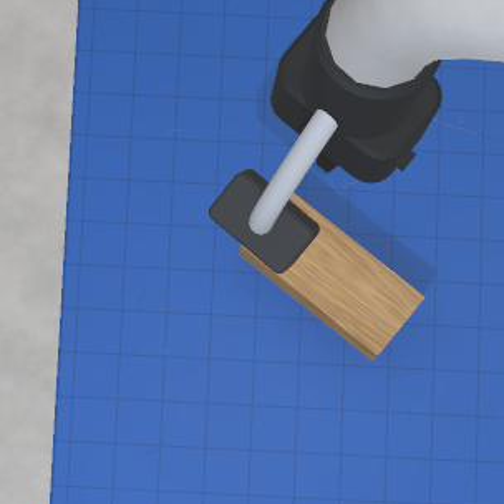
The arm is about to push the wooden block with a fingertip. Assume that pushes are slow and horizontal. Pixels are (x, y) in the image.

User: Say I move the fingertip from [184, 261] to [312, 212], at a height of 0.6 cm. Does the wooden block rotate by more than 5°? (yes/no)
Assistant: yes
